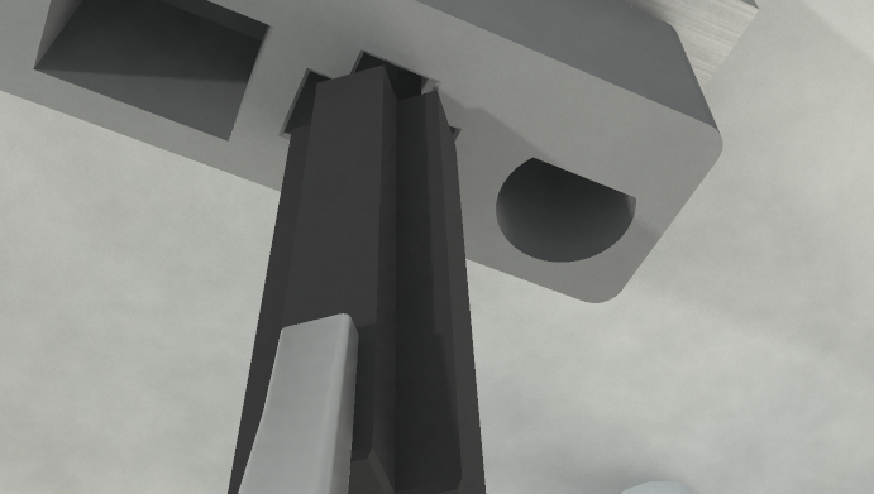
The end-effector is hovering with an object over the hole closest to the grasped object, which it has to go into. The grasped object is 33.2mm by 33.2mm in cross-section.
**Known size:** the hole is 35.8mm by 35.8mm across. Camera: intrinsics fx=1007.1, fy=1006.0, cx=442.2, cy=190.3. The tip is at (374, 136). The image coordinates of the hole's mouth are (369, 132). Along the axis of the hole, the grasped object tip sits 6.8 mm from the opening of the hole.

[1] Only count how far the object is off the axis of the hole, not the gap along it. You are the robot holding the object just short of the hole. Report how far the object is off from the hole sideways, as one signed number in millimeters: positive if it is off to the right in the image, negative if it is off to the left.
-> +1.2 mm

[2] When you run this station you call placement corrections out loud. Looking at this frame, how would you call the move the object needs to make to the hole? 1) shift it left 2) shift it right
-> 1

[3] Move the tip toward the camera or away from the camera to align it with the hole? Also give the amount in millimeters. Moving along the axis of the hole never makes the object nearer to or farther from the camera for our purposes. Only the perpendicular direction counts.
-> away, 3.4 mm

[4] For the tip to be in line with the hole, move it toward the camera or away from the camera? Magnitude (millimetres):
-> away, 3.4 mm

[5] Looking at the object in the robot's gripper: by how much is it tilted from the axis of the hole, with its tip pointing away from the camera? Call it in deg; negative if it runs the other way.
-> 1.1

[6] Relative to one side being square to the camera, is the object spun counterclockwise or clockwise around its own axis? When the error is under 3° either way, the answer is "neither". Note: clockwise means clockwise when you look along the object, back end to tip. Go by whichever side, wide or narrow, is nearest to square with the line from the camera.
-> counterclockwise

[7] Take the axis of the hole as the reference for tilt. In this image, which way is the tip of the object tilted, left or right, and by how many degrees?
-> Left, 2.0 degrees

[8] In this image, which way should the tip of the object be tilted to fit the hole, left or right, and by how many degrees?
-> Right, 2.0 degrees

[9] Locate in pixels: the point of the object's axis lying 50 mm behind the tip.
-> (368, 277)

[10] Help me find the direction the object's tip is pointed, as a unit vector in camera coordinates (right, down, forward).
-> [-0.03, -0.56, 0.83]

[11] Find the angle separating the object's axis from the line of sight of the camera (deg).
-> 30.9°

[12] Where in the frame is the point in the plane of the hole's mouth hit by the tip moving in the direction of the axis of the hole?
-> (376, 120)

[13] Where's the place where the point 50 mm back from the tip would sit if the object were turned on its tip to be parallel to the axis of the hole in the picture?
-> (358, 280)
